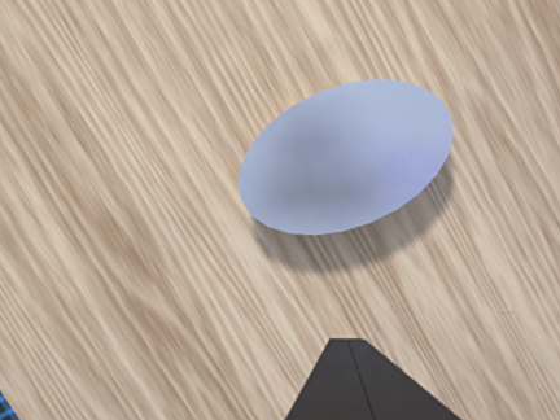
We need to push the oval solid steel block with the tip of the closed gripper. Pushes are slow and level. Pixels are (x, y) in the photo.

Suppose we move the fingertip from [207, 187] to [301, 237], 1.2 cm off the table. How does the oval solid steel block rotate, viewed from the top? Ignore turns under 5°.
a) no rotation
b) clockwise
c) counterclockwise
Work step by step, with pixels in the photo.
In the photo, it goes mostly right.
The center of mass is at [342, 157].
The push's line passes below the center of mass.
Pushing right, below the center of mass, turns it counterclockwise.
Answer: c
